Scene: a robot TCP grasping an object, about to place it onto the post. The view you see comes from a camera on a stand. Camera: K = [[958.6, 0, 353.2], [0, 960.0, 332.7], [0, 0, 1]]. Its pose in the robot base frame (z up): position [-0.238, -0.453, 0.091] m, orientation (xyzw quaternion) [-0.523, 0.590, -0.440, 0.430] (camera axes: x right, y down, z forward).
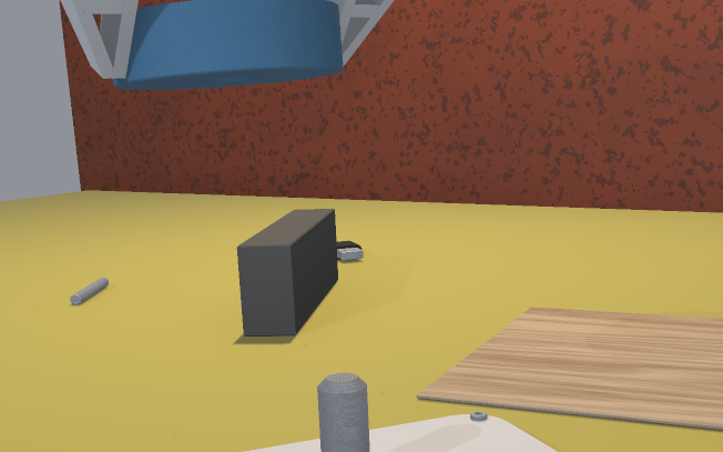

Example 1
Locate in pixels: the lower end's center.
(230, 79)
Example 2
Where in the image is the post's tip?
(341, 377)
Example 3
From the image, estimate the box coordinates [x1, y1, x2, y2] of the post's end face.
[325, 372, 357, 382]
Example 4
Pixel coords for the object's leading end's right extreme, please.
(343, 71)
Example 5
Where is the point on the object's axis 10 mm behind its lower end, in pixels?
(224, 25)
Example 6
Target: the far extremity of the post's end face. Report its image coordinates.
(340, 372)
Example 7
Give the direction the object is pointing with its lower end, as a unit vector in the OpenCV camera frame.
[0.08, 0.98, 0.20]
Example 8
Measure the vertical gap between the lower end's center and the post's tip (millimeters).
64.8
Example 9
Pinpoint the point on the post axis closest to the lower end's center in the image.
(326, 76)
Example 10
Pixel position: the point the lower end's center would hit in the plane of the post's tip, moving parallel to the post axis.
(254, 402)
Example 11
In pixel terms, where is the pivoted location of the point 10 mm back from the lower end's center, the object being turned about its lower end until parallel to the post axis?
(226, 25)
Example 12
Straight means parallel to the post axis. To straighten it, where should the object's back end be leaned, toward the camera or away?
It should be leaned toward the camera.
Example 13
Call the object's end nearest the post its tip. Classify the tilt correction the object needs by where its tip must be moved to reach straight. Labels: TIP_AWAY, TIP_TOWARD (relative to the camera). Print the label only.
TIP_AWAY
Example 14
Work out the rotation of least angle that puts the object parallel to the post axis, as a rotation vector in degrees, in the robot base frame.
[2, -3, 0]
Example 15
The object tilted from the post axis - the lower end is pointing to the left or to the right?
right
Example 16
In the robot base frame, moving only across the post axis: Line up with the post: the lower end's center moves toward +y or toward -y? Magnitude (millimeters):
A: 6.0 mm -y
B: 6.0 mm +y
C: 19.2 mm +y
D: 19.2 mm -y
D
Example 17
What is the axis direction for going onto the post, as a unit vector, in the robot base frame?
[0.00, 0.00, -1.00]
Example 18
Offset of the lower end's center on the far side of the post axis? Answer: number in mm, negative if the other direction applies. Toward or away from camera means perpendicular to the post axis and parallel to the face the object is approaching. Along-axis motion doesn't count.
-13.9
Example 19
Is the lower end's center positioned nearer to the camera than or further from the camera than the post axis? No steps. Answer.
nearer
